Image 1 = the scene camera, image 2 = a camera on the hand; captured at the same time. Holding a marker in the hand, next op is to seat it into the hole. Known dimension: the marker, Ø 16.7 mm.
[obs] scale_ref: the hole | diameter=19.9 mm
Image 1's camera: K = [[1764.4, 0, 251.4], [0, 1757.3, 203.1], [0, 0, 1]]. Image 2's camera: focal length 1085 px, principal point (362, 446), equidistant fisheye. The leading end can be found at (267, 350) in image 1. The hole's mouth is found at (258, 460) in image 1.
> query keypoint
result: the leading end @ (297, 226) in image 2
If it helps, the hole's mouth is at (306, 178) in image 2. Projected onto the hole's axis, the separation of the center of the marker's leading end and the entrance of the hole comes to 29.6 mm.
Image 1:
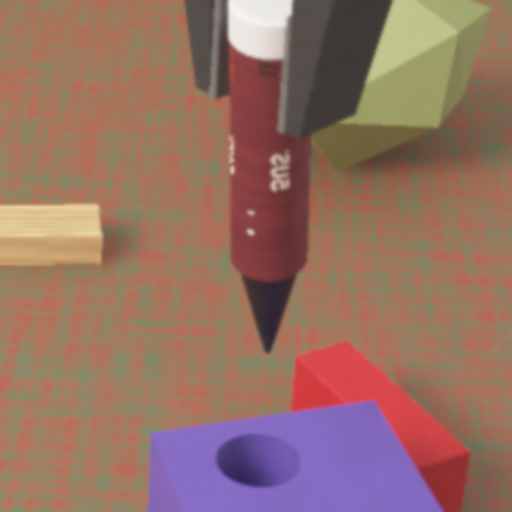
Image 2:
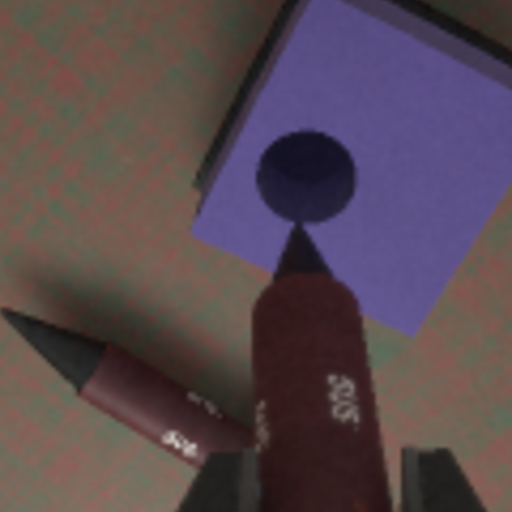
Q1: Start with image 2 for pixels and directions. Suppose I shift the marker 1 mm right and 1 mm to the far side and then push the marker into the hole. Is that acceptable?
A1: Not yet. Tilt the marker's back end 4° left and 8° to the near side, pivoting on its leading end. Then make that move, and guide it straight in.

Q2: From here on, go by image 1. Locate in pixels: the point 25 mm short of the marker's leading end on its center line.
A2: (268, 266)

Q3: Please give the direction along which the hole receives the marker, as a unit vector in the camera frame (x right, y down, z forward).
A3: [-0.06, 0.86, 0.50]

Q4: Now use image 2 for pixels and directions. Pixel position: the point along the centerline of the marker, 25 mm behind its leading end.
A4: (305, 308)

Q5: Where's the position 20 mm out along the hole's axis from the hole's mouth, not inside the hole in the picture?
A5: (304, 214)

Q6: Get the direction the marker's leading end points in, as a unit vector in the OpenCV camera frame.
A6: [-0.09, -0.66, 0.74]

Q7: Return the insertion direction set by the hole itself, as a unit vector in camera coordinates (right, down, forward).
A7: [-0.03, -0.55, 0.83]

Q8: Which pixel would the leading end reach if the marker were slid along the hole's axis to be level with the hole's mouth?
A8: (301, 170)

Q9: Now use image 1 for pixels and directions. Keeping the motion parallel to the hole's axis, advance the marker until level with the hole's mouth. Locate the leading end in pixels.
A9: (259, 455)
